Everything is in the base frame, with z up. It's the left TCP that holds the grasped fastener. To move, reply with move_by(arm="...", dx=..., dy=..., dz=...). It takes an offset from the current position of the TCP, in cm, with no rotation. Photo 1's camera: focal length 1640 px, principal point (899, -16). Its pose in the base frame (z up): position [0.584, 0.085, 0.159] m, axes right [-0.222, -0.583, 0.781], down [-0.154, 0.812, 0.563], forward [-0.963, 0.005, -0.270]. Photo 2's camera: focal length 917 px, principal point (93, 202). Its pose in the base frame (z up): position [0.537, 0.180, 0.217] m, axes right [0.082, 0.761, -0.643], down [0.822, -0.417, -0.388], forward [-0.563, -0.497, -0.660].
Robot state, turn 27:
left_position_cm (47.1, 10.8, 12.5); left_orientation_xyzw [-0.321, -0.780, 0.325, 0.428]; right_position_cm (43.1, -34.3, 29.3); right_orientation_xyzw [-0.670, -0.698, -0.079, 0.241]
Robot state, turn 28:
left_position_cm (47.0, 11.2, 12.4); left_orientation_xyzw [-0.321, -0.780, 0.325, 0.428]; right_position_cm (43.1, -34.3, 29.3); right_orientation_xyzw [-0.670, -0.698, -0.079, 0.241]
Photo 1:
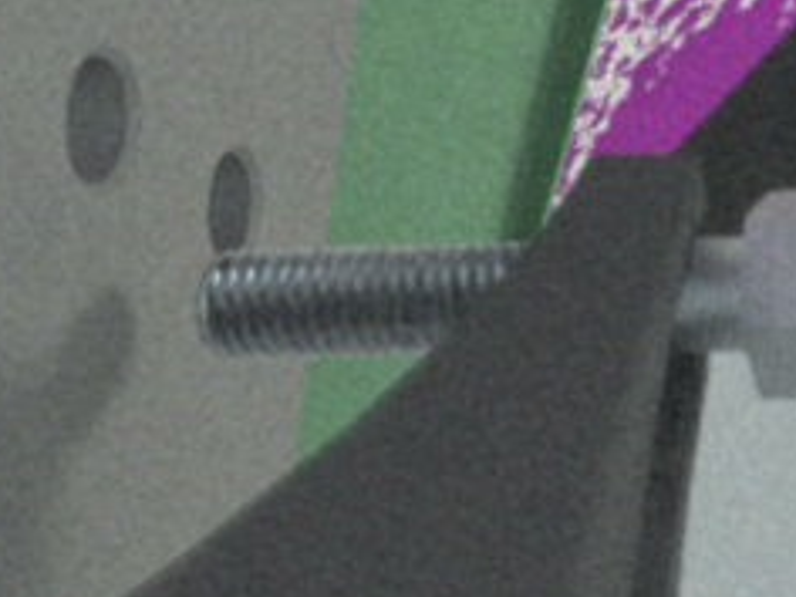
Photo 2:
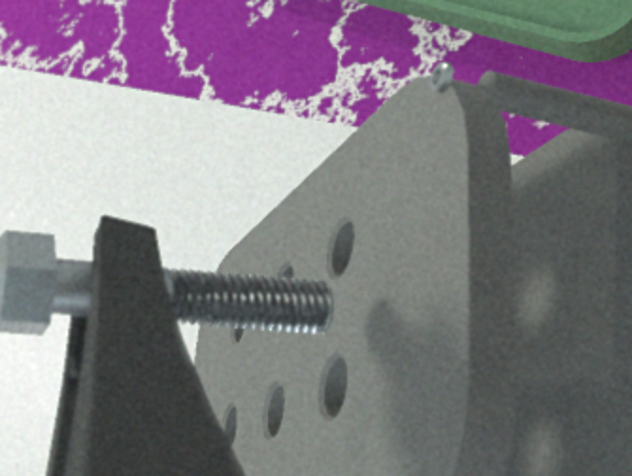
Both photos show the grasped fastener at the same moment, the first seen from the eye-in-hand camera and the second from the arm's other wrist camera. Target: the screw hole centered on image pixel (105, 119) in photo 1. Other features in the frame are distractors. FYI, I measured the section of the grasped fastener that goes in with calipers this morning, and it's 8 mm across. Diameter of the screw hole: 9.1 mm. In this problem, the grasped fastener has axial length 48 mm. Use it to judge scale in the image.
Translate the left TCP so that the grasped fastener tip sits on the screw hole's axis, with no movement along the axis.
move_by(arm="left", dx=0.5, dy=-1.1, dz=-0.7)
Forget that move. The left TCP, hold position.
move_by(arm="left", dx=0.0, dy=0.0, dz=0.0)
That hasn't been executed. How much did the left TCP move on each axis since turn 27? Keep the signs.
(-0.1, 0.4, -0.1)
